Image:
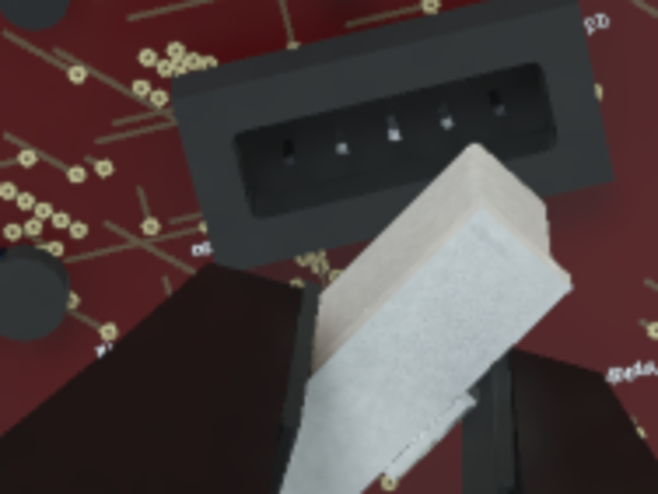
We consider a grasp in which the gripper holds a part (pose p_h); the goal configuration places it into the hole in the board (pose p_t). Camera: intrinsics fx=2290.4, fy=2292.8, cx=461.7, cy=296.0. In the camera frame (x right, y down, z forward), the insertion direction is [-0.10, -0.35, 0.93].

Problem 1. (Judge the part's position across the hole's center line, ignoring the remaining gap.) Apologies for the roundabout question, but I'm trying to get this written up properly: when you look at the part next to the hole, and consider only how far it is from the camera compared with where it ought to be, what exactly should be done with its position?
Move it closer to the camera
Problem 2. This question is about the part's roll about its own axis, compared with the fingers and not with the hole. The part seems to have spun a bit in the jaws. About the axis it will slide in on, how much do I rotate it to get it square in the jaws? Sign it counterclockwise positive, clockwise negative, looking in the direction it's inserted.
26°
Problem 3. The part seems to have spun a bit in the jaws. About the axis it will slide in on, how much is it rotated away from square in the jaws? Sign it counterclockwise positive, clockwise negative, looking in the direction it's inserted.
-26°
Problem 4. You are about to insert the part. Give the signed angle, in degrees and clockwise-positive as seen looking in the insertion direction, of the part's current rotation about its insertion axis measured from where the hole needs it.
-34°
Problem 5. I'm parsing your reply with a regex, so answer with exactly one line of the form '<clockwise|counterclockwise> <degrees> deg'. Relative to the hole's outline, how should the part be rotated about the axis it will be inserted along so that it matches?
clockwise 34 deg
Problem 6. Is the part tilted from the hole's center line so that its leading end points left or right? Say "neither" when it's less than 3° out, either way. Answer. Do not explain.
right
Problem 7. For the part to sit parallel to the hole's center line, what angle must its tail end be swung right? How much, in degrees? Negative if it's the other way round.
6
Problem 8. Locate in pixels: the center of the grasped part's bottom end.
[385, 299]
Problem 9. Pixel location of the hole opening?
[396, 141]
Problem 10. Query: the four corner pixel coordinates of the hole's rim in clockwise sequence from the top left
[229, 134], [541, 59], [560, 148], [252, 221]
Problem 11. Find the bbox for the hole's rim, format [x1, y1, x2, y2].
[229, 59, 560, 221]
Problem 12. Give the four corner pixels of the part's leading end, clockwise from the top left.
[474, 138], [549, 206], [300, 452], [225, 389]
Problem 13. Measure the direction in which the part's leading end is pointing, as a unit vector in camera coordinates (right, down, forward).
[0.00, -0.37, 0.93]
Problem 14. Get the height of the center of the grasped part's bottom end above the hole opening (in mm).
29.2 mm
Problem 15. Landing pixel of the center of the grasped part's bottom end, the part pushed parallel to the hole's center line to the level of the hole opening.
[358, 168]
